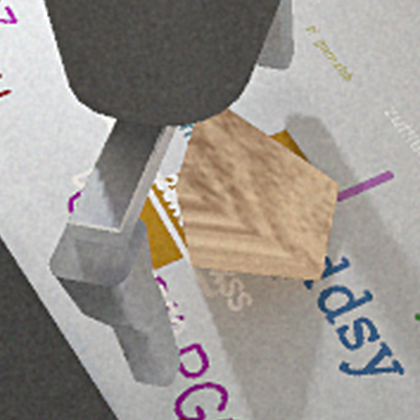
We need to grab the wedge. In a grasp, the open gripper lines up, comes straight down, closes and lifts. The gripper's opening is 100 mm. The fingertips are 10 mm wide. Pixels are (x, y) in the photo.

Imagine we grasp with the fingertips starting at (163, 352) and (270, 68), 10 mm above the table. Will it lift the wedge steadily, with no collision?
Yes
